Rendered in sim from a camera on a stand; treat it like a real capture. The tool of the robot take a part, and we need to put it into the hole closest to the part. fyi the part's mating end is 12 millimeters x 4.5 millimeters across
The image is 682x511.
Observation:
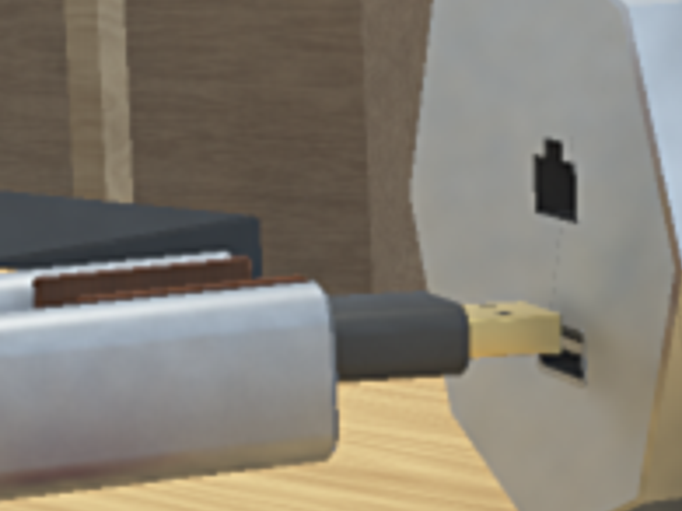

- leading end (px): (542, 326)
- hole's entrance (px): (560, 352)
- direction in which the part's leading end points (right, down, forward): [0.95, -0.02, 0.32]
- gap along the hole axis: 2.1 mm
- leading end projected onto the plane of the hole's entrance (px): (558, 324)
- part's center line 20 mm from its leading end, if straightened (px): (382, 343)
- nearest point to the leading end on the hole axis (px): (544, 354)
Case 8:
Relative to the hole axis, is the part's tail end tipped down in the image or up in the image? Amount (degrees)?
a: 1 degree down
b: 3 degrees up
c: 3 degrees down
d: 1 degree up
b
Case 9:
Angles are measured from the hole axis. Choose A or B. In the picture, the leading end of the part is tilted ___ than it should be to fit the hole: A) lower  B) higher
A
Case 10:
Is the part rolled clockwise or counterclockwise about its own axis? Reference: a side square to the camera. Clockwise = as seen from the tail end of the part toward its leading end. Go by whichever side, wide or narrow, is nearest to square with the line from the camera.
clockwise
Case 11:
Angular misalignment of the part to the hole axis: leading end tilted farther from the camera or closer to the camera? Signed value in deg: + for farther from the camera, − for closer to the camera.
-1
